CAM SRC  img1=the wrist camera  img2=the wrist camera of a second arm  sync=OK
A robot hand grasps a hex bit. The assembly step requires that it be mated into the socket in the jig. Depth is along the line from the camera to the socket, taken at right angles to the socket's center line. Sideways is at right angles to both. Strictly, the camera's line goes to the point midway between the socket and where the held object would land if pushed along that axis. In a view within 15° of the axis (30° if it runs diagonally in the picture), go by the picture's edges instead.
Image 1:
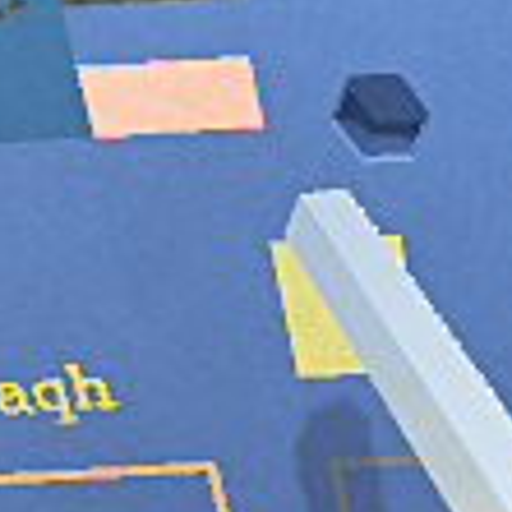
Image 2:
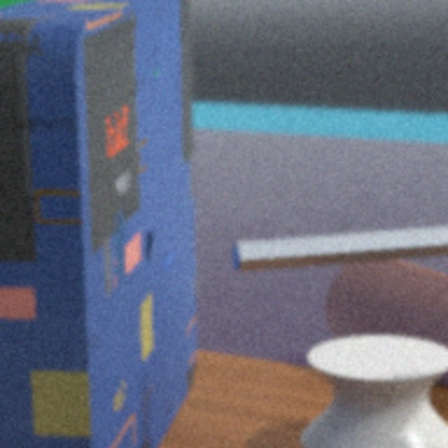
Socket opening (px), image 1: (380, 118)
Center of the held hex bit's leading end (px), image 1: (326, 227)
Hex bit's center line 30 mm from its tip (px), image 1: (456, 422)
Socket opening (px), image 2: (149, 248)
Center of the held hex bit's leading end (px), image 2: (235, 257)
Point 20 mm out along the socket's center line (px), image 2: (258, 250)
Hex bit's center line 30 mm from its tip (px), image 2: (395, 244)
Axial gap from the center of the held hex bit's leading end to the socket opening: 16.0 mm
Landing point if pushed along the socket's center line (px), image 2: (148, 255)
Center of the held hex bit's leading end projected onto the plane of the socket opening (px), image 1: (361, 135)
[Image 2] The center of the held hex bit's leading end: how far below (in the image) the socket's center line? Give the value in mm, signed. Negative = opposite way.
1.4
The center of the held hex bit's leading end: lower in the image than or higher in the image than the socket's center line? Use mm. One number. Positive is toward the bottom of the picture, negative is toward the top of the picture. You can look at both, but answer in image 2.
1.4
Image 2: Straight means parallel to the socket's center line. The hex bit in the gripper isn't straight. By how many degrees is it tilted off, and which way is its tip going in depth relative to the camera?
21°, tip toward the camera
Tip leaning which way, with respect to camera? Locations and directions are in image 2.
Toward the camera.
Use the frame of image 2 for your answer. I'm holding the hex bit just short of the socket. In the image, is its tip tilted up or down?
Down
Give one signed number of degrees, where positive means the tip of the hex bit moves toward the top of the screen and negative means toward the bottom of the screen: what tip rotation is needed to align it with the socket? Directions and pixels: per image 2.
5
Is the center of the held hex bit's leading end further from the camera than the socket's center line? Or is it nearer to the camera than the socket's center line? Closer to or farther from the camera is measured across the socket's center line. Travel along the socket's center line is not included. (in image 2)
Nearer
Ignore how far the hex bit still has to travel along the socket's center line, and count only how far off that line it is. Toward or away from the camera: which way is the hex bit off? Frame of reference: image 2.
Toward the camera
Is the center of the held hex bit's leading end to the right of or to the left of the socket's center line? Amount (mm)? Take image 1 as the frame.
Left, 0.8 mm
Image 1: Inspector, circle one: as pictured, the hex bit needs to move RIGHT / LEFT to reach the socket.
Right
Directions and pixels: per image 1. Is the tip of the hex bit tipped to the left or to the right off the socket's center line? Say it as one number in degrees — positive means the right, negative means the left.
-19
